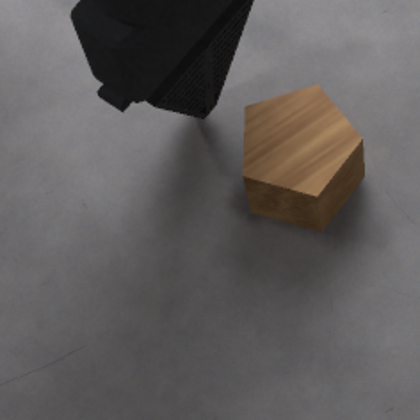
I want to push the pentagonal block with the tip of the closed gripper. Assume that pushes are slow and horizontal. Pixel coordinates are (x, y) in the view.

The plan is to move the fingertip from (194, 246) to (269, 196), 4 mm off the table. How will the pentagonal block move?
It slides along with almost no turn.
